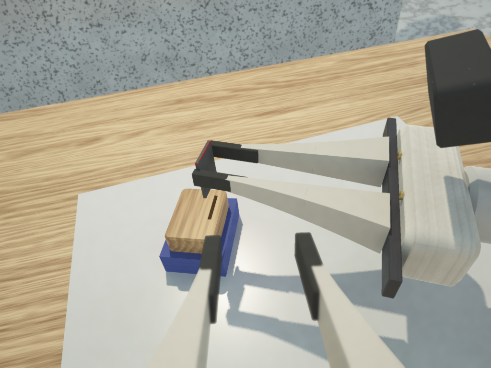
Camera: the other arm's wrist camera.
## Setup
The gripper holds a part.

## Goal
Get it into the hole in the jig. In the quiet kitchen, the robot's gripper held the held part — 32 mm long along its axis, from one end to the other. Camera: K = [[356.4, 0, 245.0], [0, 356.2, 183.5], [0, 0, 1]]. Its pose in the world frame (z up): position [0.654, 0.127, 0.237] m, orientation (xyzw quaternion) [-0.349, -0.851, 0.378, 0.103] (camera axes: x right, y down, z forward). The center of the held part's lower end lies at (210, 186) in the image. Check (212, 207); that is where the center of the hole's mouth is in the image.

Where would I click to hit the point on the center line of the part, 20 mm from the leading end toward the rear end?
(205, 165)
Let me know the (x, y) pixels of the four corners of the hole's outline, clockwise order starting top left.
(214, 195), (217, 195), (211, 219), (207, 219)
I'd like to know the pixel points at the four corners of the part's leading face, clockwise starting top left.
(214, 174), (217, 175), (206, 198), (203, 198)
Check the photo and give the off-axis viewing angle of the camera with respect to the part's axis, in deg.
46.7
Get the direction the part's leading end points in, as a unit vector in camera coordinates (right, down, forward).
[0.09, 0.71, 0.69]
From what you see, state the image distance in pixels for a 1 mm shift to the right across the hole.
1.3
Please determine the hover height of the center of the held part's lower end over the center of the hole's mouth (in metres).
0.026
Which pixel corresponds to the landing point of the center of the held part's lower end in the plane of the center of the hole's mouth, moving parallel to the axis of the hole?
(215, 210)
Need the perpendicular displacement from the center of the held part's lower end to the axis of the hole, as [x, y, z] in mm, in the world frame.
[-0.6, -4.5, 0.0]
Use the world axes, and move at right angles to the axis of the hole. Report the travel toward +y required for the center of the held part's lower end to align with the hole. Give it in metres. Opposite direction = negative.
-0.005
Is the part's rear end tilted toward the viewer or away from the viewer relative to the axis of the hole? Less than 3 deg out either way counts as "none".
none
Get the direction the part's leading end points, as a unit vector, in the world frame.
[0.00, 0.00, -1.00]
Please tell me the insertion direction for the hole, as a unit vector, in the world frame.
[0.00, 0.00, -1.00]
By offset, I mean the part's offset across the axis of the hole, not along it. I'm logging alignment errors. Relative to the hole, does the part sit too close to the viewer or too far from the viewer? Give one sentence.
It sits too close to the viewer.
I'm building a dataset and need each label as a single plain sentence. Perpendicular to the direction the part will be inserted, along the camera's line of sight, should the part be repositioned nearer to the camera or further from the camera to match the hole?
It should be repositioned further from the camera.
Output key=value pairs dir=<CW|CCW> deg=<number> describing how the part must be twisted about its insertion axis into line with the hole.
dir=CCW deg=6.7
